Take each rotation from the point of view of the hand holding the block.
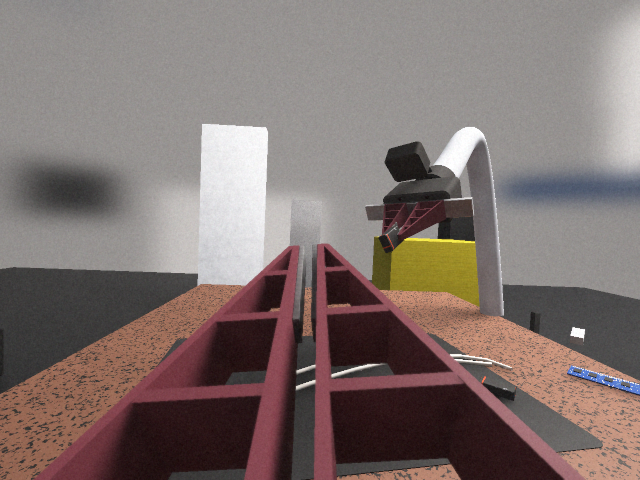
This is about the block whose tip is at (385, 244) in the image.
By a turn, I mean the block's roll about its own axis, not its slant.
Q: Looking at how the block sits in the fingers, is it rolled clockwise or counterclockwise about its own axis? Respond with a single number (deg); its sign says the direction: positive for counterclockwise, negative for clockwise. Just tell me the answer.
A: -18
